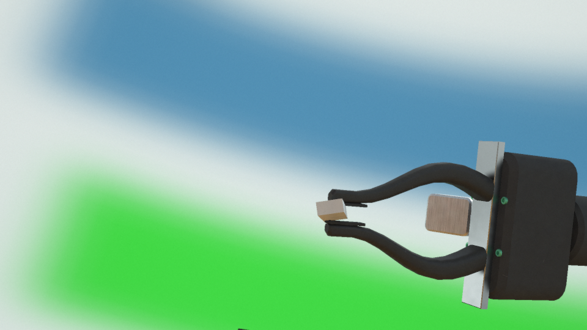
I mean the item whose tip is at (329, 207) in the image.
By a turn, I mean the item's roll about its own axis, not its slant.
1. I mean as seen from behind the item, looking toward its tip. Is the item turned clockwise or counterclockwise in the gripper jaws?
clockwise
